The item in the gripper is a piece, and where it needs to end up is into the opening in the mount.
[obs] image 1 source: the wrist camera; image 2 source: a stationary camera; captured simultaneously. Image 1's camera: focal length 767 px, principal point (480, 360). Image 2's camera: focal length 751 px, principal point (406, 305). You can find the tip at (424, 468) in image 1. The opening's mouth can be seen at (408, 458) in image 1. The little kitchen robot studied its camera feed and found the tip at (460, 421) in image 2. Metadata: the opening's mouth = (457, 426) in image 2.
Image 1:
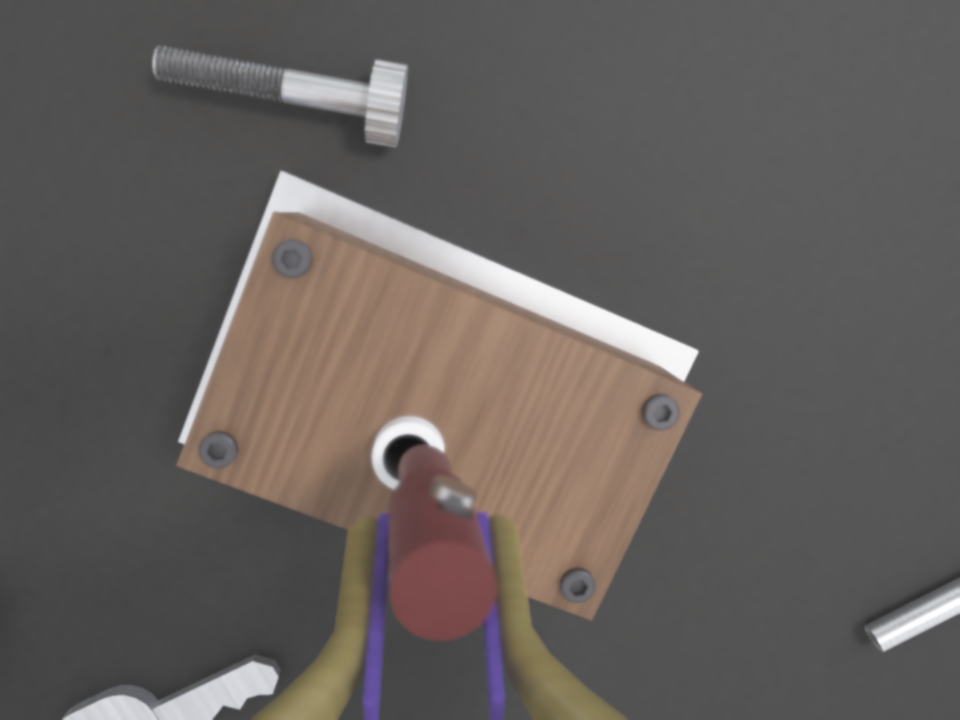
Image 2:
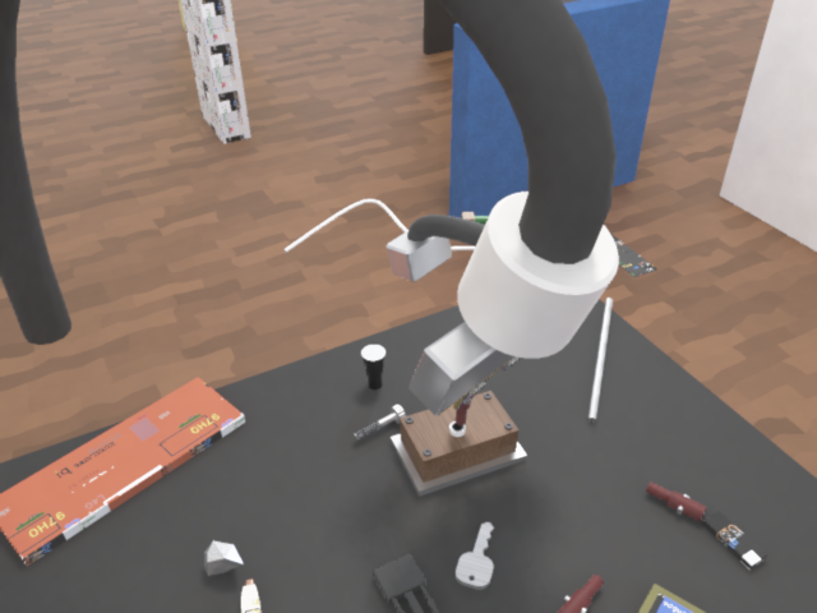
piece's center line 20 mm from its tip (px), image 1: (432, 518)
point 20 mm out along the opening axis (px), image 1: (403, 504)
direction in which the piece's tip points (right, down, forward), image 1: [-0.12, -0.19, 0.97]
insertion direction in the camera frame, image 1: [-0.06, -0.19, 0.98]
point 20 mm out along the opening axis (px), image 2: (458, 407)
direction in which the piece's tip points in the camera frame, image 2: [-0.04, 0.81, 0.58]
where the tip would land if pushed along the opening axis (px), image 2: (460, 425)
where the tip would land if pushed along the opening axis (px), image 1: (424, 460)
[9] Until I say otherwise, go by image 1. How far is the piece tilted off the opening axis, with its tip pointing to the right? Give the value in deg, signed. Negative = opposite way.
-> -4
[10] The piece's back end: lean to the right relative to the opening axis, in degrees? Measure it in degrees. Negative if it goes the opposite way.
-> 4
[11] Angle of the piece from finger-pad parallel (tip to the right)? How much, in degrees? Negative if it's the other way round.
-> -4
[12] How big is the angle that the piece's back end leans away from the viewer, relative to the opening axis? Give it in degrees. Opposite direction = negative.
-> 0
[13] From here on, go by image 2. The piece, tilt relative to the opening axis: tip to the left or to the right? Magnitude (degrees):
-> 2 deg left
